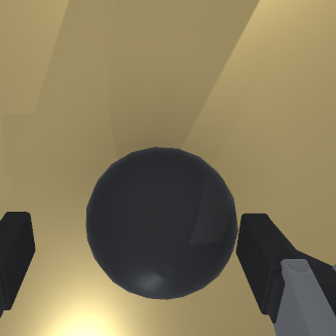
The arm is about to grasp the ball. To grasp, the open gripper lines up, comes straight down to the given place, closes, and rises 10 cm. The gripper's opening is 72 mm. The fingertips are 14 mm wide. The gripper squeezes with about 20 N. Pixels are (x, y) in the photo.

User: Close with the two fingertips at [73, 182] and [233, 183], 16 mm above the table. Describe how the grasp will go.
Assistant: It's held firmly, and lifts cleanly.
